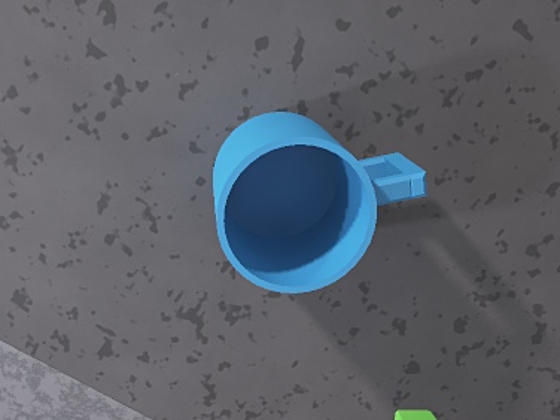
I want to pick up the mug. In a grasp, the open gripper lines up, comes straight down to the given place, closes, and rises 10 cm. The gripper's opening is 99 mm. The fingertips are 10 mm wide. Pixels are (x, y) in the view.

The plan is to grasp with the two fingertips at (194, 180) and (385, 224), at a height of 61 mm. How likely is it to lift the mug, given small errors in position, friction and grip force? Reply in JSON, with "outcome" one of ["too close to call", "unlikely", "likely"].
{"outcome": "likely"}
